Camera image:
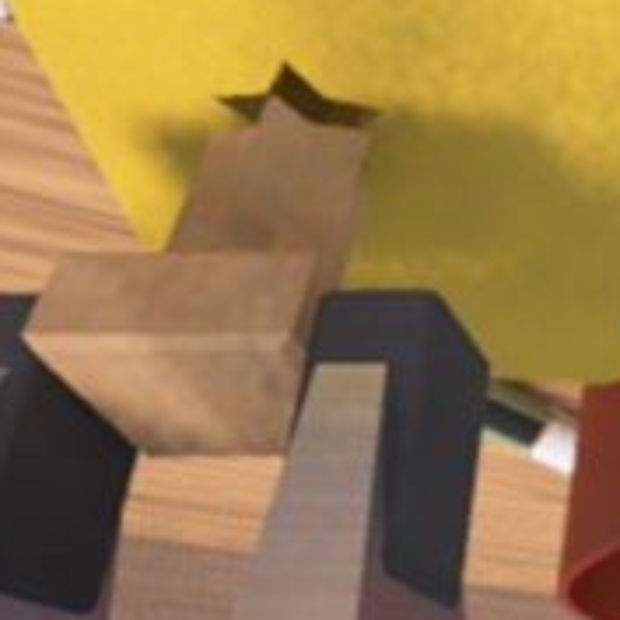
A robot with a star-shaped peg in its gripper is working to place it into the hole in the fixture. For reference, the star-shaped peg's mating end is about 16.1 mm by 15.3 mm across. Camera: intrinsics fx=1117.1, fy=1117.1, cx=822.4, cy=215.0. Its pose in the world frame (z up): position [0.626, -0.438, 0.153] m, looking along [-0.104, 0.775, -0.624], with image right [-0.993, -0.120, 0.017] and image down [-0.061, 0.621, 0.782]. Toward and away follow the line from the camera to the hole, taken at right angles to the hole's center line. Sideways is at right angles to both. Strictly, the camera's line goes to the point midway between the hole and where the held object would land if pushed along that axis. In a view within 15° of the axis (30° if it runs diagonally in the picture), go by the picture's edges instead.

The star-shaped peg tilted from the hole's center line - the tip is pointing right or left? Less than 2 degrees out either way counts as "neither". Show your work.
Tip at (303, 144)
30 mm back along its center line: (212, 400)
If it were straight, that would be at (209, 397)
The difference has a component of 3.2 px right
At about 12.58 px/mm, that's 3.2 / 12.58 = 0.3 mm
Its back end leans asin(0.3 / 30) = 1° that way, so its tip points left
Final answer: neither
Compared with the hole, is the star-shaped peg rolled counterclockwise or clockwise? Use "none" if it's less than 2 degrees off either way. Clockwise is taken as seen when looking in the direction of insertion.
Counterclockwise
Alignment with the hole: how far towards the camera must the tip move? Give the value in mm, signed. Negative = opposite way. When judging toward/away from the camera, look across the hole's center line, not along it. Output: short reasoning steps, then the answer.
Tip at (303, 144), hole at (304, 121)
Gap along the axis ≈ 2.4 mm
Pushed straight in, it lands at (309, 127)
Its miss has a component of 3.9 px away from the camera
Scale that way ≈ 5.97 px/mm
Offset = 3.9 / 5.97 = 0.7 mm
Final answer: 0.7
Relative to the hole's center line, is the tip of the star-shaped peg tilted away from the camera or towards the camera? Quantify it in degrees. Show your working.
If it were straight, the star-shaped peg would be seen about 52° from end-on
It's seen about 53° from end-on
Its back end leans 53 - 52 = 1° away from the camera, so its tip points towards the camera
Final answer: Towards, 1 degree
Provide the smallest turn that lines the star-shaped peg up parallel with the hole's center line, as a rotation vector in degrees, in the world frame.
[1, 0, 0]
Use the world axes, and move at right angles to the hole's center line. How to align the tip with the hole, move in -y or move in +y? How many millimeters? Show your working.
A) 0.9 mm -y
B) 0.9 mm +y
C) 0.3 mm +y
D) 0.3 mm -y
Move right ≈ -0.6 mm, along [-0.91, 0.42, 0.00]
Move away from the camera ≈ -0.7 mm, along [0.42, 0.91, 0.00]
y: -0.6 × 0.42 + -0.7 × 0.91 = -0.9 mm
Final answer: A
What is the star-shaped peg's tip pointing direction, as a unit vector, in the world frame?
[0.00, -0.02, -1.00]
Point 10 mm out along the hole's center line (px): (277, 194)
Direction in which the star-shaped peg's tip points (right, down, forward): [-0.02, -0.79, 0.61]
